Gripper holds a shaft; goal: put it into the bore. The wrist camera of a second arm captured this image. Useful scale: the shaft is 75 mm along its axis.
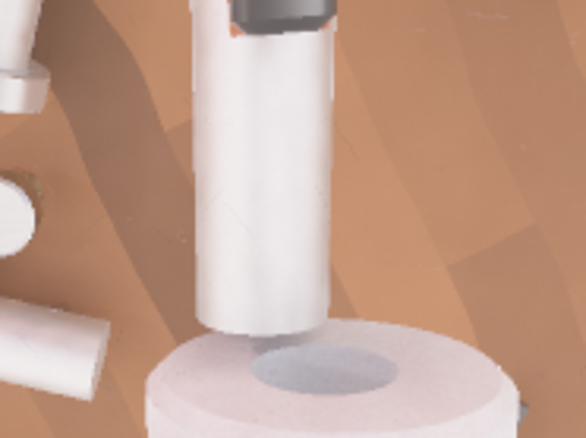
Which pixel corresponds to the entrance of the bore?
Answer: [323, 368]
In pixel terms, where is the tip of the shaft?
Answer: [262, 315]
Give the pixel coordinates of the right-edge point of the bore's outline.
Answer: [399, 369]
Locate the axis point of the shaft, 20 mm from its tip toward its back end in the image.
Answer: [262, 195]
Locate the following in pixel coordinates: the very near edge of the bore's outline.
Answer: [325, 395]
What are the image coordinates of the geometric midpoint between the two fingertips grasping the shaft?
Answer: [264, 30]
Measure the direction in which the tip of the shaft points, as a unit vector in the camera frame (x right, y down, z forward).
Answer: [0.04, 0.95, 0.31]
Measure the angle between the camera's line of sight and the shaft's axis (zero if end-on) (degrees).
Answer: 73
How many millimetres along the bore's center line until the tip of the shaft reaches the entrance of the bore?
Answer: 5.1 mm
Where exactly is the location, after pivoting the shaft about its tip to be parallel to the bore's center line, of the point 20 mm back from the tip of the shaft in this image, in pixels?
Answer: [262, 195]
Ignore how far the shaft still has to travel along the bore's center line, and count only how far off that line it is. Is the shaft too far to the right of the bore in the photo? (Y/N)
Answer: N
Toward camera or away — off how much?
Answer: 11.6 mm away from the camera.
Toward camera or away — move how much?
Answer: 11.6 mm toward the camera.
